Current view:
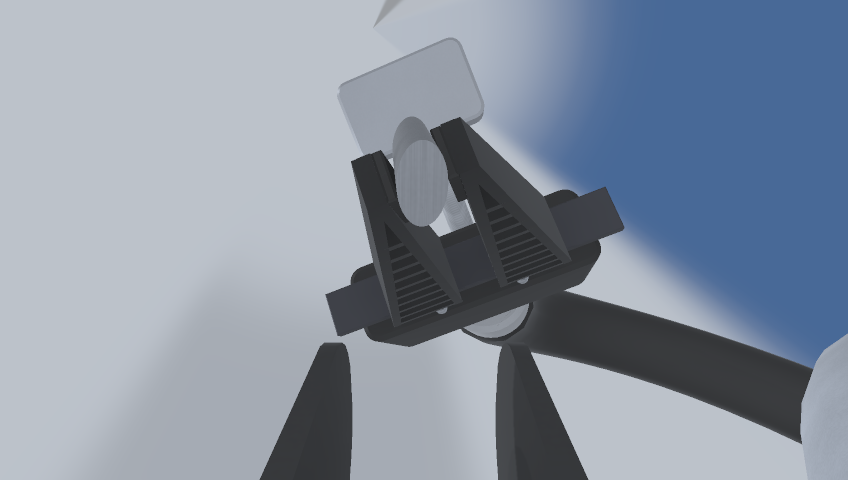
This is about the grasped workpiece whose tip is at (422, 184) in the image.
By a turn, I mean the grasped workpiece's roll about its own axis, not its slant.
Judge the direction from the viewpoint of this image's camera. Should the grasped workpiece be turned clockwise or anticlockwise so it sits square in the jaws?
anticlockwise
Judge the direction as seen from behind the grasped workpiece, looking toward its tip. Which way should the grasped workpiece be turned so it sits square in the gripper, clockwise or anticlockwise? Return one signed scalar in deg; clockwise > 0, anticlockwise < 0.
22
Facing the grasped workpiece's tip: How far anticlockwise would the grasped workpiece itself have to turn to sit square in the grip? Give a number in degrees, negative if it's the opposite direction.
22
